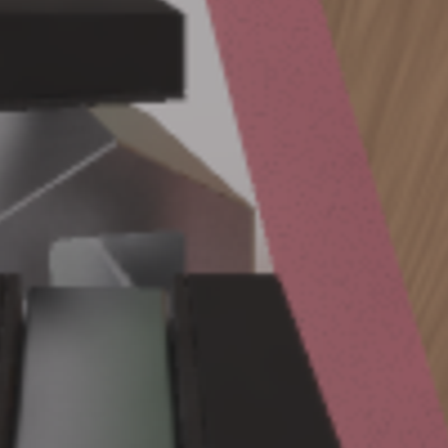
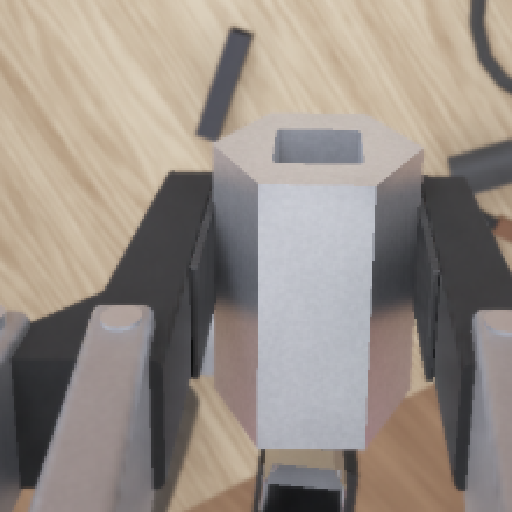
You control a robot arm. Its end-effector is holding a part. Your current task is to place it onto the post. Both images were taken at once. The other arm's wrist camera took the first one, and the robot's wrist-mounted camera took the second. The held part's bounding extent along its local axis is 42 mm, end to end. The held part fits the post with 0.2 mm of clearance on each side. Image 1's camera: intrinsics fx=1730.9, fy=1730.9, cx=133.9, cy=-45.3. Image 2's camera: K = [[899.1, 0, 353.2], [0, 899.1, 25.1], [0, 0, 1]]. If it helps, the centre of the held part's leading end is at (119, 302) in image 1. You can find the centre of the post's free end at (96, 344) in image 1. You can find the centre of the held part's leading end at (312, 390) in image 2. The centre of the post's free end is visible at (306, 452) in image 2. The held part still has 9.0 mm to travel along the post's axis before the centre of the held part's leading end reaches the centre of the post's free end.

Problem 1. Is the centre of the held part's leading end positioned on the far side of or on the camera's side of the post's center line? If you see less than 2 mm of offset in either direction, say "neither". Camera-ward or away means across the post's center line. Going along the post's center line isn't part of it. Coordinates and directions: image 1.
neither
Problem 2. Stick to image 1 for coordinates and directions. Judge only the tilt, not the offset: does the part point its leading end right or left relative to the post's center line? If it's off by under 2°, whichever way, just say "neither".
right
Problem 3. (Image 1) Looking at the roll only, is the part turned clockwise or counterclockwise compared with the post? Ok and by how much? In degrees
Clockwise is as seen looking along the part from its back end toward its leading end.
clockwise, 1°
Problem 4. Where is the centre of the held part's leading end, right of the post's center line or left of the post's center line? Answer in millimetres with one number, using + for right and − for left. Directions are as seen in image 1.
2
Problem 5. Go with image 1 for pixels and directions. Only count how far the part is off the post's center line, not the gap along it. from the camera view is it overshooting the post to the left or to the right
to the right
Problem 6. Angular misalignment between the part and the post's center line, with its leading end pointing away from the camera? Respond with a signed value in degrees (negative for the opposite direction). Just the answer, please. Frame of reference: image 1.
-6
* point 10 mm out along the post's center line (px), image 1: (96, 295)
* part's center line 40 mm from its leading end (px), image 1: (41, 190)
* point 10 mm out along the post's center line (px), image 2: (314, 390)
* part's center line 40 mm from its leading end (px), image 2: (318, 158)
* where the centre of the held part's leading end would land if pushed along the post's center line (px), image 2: (305, 445)
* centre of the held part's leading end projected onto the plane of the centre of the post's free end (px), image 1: (120, 345)
